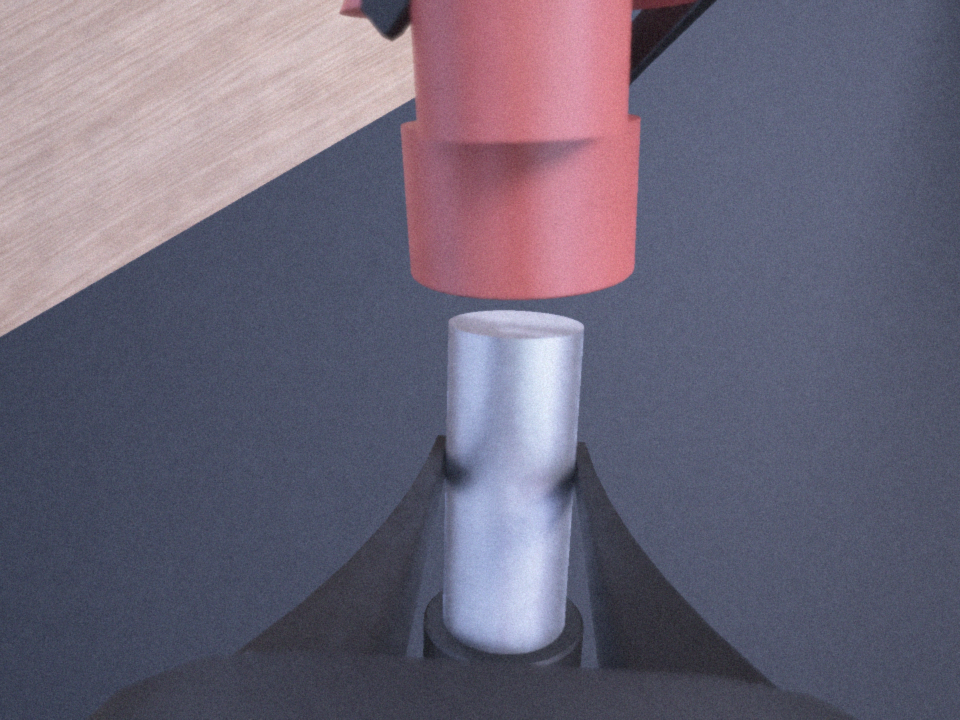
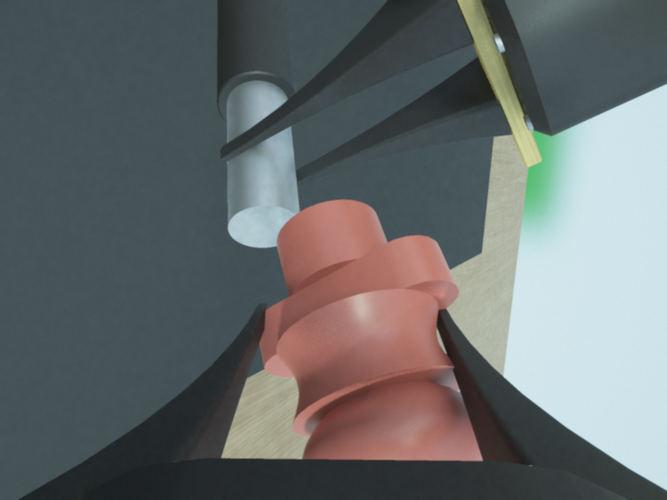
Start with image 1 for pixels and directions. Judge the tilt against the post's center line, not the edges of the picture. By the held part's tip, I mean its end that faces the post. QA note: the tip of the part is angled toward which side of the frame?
Right
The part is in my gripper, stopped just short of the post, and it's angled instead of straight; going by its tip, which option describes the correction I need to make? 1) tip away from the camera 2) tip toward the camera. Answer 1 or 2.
2
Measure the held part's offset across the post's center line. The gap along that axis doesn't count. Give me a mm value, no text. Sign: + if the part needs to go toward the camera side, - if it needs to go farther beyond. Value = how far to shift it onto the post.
-23
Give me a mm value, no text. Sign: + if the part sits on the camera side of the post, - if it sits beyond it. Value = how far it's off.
23
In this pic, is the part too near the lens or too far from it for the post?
Too near
